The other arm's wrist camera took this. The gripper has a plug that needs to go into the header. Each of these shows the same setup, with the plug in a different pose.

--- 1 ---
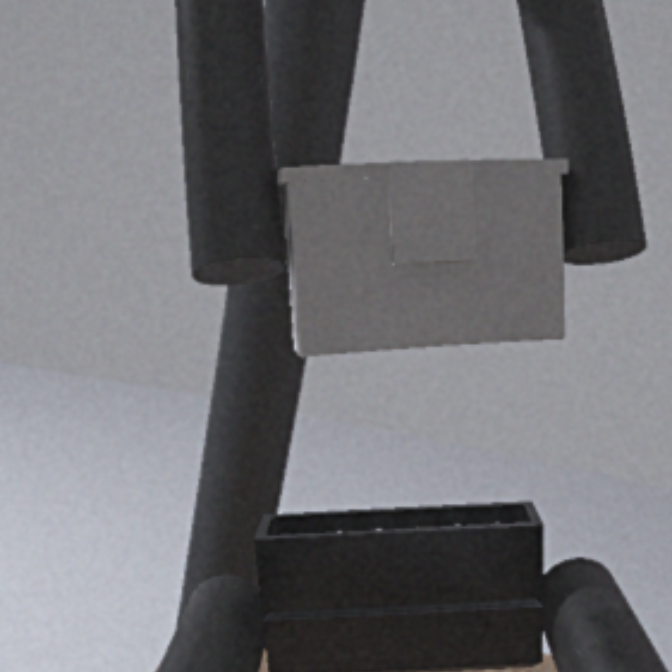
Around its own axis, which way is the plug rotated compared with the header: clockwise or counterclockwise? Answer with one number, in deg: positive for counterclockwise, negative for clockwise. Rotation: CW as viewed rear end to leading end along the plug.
10.0

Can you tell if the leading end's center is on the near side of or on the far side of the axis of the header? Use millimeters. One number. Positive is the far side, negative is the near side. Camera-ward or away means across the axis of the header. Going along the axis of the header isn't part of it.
1.0
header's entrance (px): (398, 519)
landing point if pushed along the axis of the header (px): (437, 515)

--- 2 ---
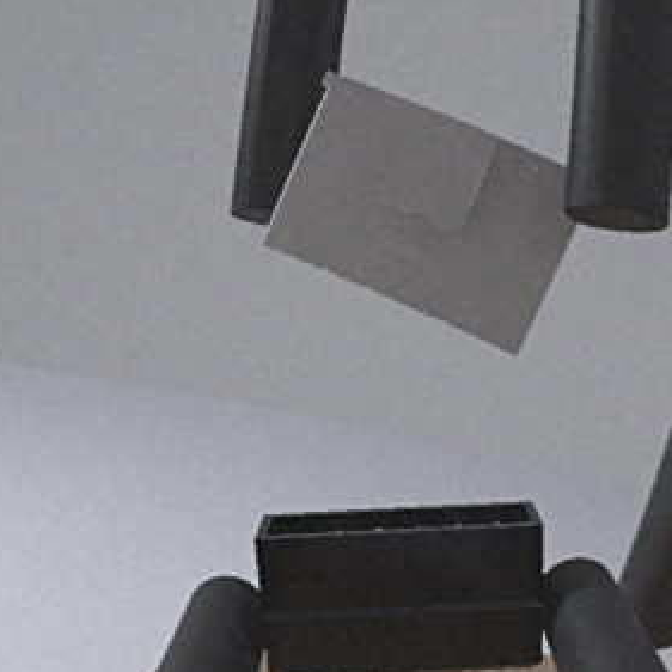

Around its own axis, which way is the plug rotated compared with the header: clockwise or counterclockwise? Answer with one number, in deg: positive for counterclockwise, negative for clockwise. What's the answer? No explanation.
-11.2

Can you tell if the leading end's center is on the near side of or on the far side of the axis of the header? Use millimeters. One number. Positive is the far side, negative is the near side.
-2.3
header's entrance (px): (398, 519)
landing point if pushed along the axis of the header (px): (402, 523)

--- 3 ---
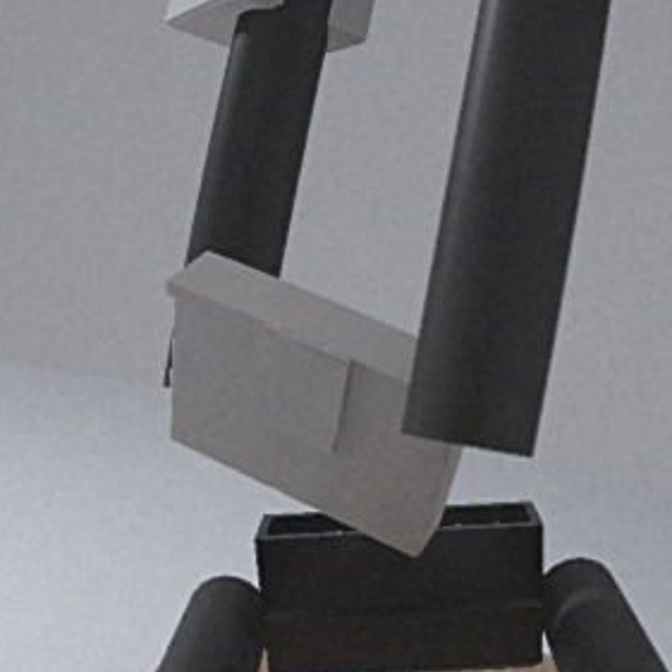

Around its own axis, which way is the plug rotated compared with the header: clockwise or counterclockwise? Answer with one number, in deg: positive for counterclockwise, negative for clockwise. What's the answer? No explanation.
-24.2

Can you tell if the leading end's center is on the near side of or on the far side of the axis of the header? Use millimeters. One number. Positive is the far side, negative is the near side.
-11.0
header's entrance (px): (398, 519)
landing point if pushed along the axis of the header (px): (307, 549)

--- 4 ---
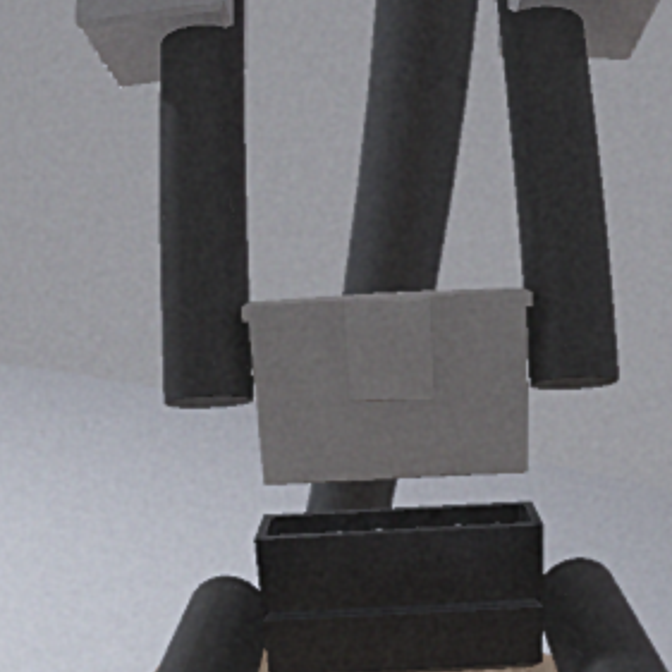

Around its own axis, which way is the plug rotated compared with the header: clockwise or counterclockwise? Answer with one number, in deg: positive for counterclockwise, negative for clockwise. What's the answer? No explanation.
0.0

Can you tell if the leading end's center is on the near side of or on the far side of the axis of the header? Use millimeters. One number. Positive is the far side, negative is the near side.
0.0
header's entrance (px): (398, 519)
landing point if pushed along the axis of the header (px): (398, 519)

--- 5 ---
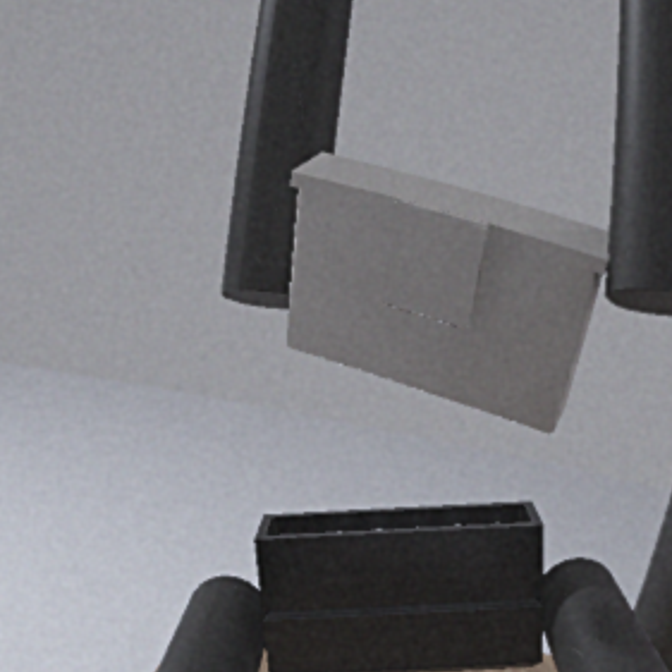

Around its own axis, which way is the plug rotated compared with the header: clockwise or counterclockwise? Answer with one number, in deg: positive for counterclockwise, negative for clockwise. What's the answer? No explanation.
-21.6

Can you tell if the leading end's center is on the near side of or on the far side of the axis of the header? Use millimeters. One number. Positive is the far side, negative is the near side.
-7.3
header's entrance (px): (398, 519)
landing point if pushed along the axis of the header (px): (431, 533)

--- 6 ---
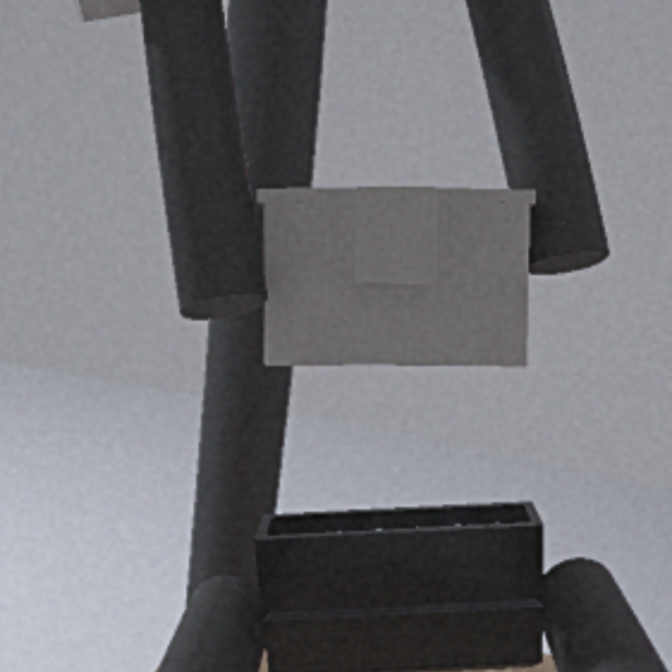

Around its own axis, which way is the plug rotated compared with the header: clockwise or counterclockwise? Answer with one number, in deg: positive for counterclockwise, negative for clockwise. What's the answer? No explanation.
-0.1

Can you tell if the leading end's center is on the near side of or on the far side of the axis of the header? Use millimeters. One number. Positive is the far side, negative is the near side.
5.8
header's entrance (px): (398, 519)
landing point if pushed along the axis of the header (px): (403, 507)

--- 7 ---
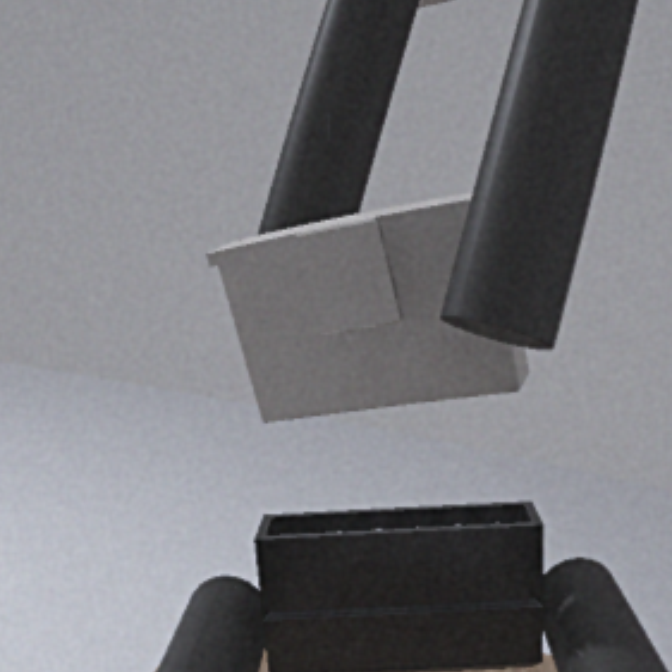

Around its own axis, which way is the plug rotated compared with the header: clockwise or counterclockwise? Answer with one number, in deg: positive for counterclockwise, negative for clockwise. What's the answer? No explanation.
-18.9

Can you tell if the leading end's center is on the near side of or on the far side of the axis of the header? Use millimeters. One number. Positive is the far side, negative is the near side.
-3.3
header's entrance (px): (398, 519)
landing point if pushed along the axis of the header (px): (399, 526)

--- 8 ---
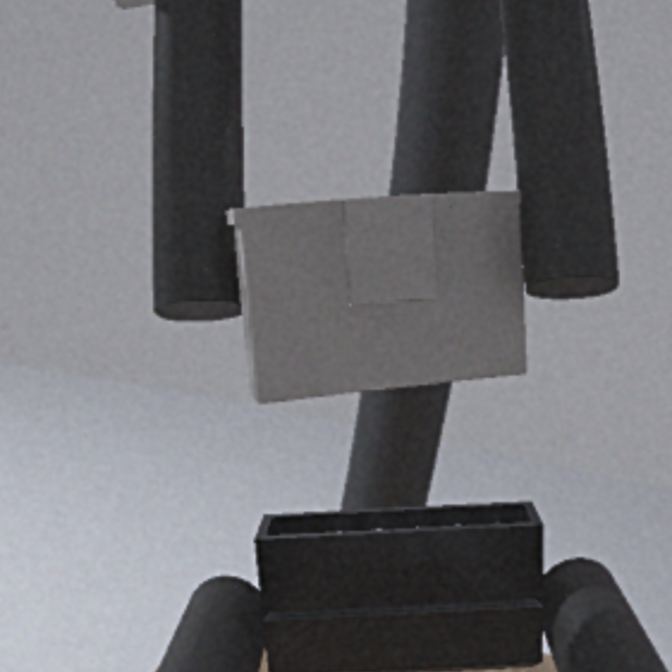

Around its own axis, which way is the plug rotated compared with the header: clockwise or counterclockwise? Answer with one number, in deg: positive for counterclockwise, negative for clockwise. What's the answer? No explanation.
14.7

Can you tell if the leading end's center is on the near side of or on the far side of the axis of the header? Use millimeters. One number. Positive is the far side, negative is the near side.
-3.8
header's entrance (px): (398, 519)
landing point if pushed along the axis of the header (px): (397, 527)
